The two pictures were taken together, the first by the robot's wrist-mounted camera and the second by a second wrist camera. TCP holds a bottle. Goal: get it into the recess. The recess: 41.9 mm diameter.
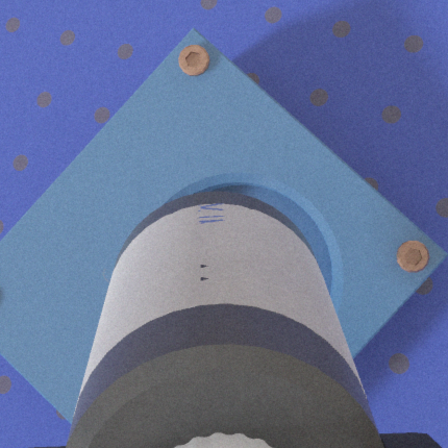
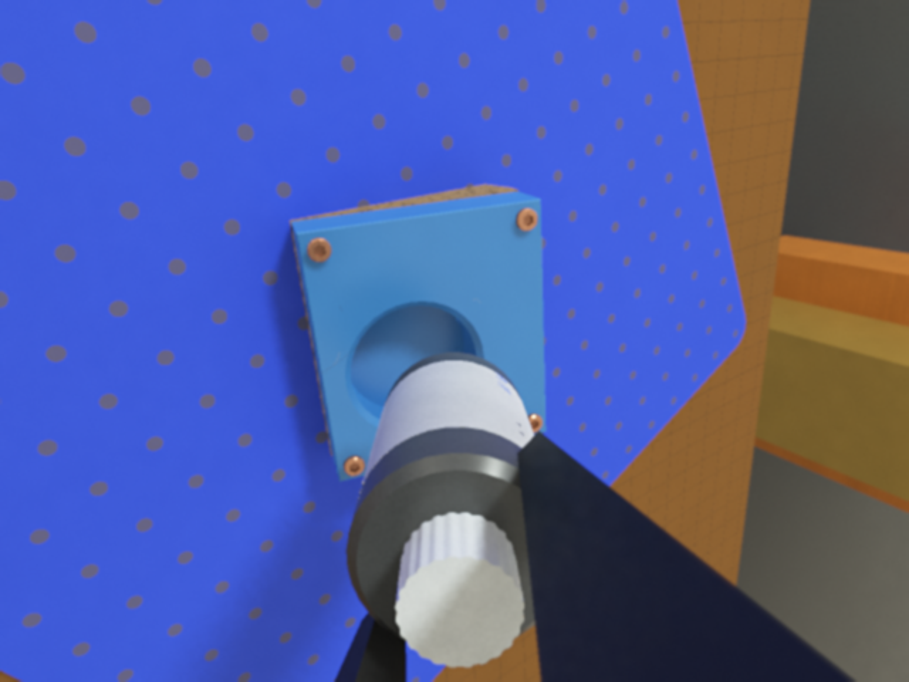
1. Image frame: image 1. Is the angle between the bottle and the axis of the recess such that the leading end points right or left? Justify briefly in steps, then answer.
Leading end at (216, 288)
50 mm back along its center line: (221, 431)
If it were straight, that would be at (177, 314)
The difference has a component of 41.7 px right
At about 7.84 px/mm, that's 41.7 / 7.84 = 5.3 mm
Its tail end leans asin(5.3 / 50) = 6° that way, so its leading end points left
Answer: left

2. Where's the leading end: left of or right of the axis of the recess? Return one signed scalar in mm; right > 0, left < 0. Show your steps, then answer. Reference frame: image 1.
Leading end at (216, 288), recess at (237, 277)
Gap along the axis ≈ 35.7 mm
Pushed straight in, it lands at (231, 277)
Its miss has a component of 5.4 px left
Scale that way ≈ 4.57 px/mm
Offset = 5.4 / 4.57 = 1.2 mm
Answer: -1.2

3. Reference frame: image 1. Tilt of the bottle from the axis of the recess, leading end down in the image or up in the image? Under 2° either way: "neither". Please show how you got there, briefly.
Leading end at (216, 288)
50 mm back along its center line: (221, 431)
If it were straight, that would be at (177, 314)
The difference has a component of 119.7 px down in the image
At about 7.99 px/mm, that's 119.7 / 7.99 = 15.0 mm
Its tail end leans asin(15.0 / 50) = 17° that way, so its leading end points up in the image
Answer: up

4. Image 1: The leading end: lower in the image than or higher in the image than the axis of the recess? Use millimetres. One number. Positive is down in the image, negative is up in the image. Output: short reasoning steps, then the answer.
Leading end at (216, 288), recess at (237, 277)
Gap along the axis ≈ 35.7 mm
Pushed straight in, it lands at (231, 277)
Its miss has a component of 0.3 px down in the image
Scale that way ≈ 4.61 px/mm
Offset = 0.3 / 4.61 = 0.1 mm
Answer: 0.1
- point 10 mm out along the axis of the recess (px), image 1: (233, 280)
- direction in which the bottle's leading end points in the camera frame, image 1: [-0.01, -0.24, 0.97]
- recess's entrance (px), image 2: (416, 370)
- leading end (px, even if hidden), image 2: (453, 417)
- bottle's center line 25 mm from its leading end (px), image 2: (454, 456)
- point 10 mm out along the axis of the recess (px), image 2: (425, 382)
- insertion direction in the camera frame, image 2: [-0.30, -0.34, 0.89]
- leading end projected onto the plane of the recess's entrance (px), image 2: (419, 367)

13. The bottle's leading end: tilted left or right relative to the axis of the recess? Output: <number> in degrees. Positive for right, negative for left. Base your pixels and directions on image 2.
17
